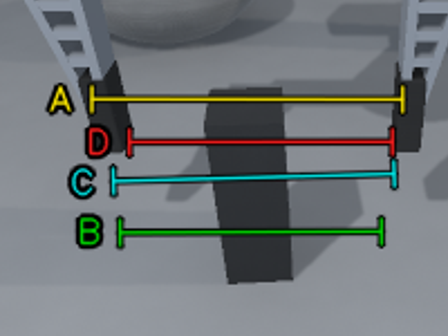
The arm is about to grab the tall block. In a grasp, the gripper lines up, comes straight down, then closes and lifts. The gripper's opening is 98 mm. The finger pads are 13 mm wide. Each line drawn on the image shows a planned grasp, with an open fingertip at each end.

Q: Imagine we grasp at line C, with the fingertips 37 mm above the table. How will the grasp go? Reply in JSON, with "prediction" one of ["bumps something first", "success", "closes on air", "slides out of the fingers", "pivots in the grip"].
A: {"prediction": "success"}
